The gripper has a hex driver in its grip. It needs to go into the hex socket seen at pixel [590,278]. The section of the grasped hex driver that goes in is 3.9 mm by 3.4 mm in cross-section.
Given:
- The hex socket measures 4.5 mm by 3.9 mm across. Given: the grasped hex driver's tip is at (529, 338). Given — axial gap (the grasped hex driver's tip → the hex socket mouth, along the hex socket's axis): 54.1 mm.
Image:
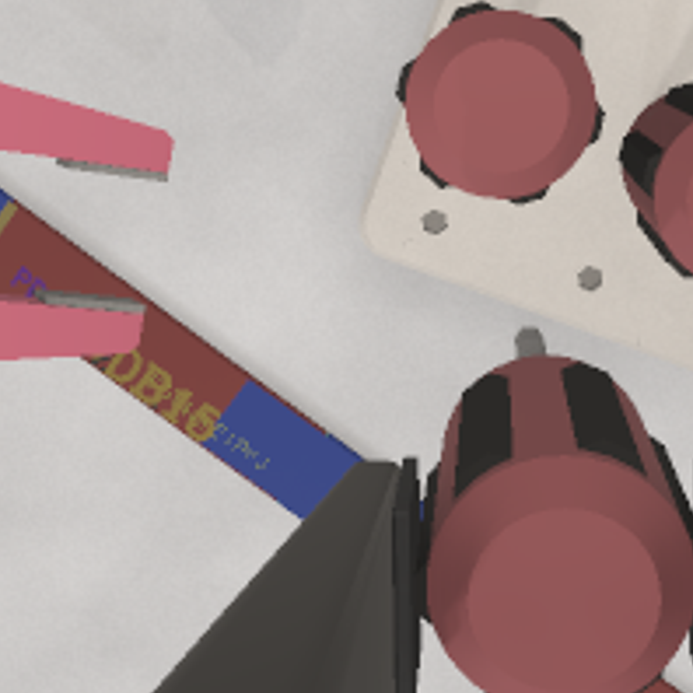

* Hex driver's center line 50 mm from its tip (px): (540, 420)
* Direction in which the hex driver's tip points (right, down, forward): [0.00, -0.27, 0.96]
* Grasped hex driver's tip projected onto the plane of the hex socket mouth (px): (518, 274)
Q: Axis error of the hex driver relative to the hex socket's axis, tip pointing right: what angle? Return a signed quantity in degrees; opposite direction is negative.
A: 1
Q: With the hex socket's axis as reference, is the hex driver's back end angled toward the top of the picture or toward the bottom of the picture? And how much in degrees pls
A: Up, 2°
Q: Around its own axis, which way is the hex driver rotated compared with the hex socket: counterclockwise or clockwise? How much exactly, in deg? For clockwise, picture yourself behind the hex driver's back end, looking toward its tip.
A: Unclear from this view: probably between 14° counterclockwise and 50° counterclockwise. A closer look or another angle would help.
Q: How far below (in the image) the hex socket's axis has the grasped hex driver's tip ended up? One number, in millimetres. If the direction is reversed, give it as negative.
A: -1
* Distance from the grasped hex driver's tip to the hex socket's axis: 12 mm
